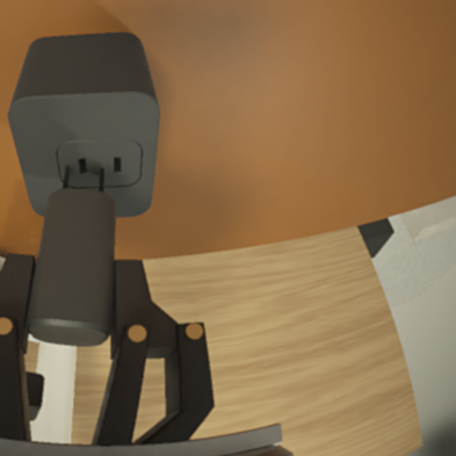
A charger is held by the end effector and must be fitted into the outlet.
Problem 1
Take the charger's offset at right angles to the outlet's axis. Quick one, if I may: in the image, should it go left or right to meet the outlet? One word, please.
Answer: right

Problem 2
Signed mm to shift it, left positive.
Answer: -6 mm

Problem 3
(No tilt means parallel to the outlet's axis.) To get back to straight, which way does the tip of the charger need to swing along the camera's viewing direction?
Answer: Away from the camera

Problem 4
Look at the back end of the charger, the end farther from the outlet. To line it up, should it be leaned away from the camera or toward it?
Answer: Toward it

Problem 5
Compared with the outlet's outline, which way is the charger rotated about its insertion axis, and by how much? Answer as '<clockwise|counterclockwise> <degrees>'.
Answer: clockwise 6

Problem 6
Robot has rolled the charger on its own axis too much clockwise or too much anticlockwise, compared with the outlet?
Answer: clockwise

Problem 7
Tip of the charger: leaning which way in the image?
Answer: Right

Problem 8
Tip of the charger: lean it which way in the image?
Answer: Left

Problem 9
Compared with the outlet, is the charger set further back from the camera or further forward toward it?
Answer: Further back
